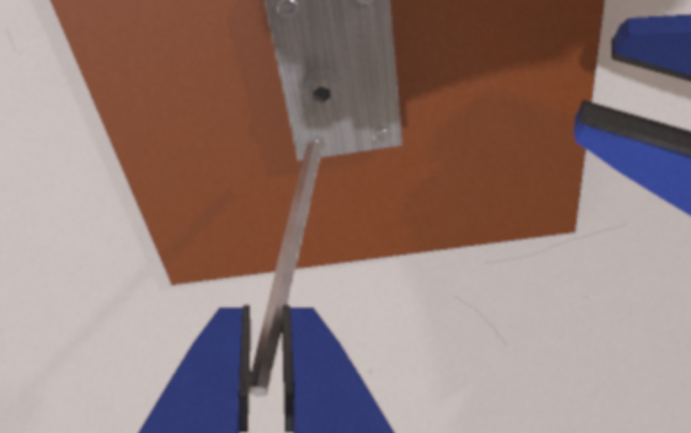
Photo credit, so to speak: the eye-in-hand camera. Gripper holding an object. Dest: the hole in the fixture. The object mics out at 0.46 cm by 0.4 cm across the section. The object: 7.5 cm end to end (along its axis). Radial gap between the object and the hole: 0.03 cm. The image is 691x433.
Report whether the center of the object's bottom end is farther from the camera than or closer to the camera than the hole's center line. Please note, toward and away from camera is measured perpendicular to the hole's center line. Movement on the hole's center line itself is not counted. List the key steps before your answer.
Tip at (314, 147), hole at (321, 94)
Gap along the axis ≈ 6.8 mm
Pushed straight in, it lands at (313, 131)
Its miss has a component of 36.1 px farther from the camera
Scale that way ≈ 3.14 px/mm
Offset = 36.1 / 3.14 = 11.5 mm
So: farther
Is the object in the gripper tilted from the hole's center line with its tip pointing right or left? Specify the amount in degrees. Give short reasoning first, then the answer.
Tip at (314, 147)
50 mm back along its center line: (279, 295)
If it were straight, that would be at (324, 293)
The difference has a component of 44.9 px left
At about 4.66 px/mm, that's 44.9 / 4.66 = 9.6 mm
Its rear end leans asin(9.6 / 50) = 11° that way, so its tip points right
So: 11 deg right
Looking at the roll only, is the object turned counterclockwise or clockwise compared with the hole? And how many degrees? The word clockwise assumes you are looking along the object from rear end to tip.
Can't tell exactly from this view: probably between 26 deg clockwise and 3 deg counterclockwise. A closer look or another angle would help.
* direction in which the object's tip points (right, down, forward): [0.19, -0.71, 0.67]
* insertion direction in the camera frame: [0.00, -0.70, 0.71]
